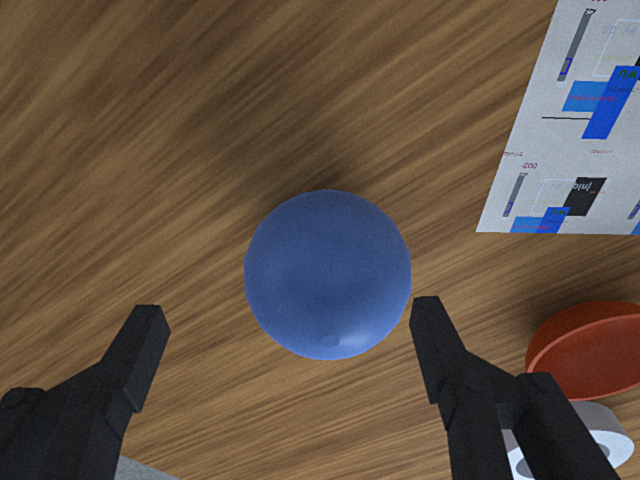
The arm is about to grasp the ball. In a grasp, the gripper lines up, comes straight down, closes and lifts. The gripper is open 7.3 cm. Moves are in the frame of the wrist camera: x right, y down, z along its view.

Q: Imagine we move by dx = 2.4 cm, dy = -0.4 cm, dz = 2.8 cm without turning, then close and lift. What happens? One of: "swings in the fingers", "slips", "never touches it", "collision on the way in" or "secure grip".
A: collision on the way in

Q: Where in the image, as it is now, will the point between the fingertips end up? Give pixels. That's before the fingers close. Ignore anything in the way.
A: (359, 287)

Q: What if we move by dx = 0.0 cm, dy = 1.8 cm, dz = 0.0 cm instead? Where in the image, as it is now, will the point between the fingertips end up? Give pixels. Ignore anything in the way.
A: (288, 373)

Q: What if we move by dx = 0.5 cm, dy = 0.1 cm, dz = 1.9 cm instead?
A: (306, 306)

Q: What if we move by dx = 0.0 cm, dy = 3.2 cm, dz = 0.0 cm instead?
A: (288, 422)

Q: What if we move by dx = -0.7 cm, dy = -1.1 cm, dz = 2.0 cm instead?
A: (273, 271)

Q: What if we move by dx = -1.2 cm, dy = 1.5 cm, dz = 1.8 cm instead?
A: (259, 348)

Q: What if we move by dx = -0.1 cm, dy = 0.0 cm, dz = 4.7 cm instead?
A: (295, 292)

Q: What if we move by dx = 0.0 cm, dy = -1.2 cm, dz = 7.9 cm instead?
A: (301, 259)
